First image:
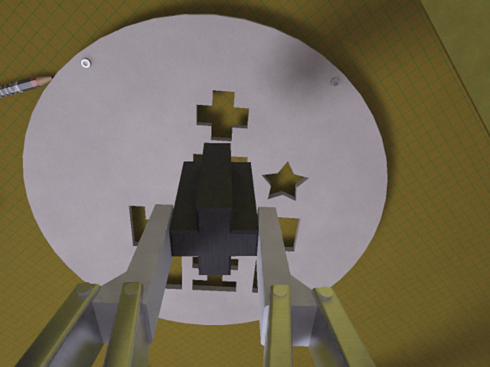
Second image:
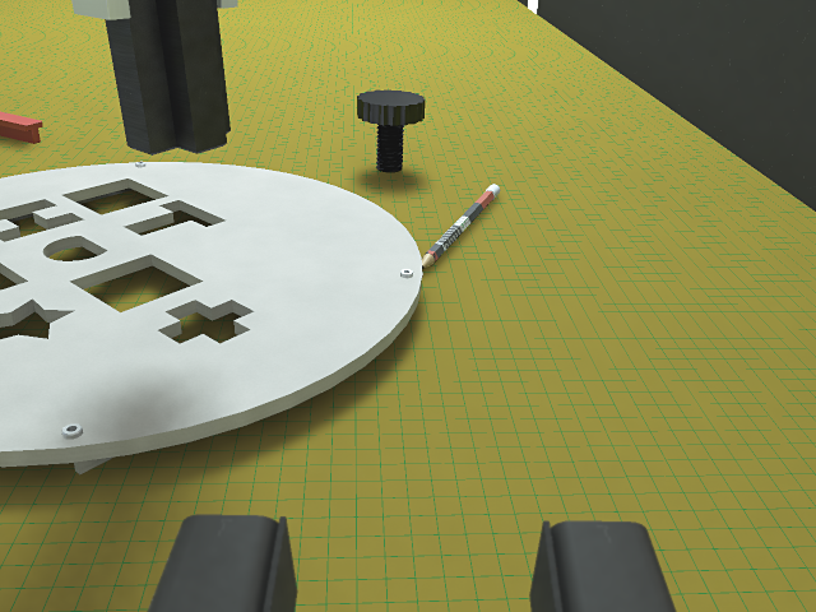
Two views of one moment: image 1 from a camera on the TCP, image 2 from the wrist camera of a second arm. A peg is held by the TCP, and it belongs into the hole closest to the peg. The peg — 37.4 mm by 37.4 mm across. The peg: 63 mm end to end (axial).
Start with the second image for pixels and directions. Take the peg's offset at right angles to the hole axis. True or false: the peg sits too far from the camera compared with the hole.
True
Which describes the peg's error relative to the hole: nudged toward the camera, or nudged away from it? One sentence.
It's nudged away from the camera.
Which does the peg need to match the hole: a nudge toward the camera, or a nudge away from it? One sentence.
It needs a nudge toward the camera.
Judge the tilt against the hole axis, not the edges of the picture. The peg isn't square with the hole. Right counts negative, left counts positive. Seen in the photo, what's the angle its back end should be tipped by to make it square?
-2°
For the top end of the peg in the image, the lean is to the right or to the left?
left
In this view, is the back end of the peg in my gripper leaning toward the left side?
Yes
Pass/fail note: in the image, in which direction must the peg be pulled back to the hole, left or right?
Right
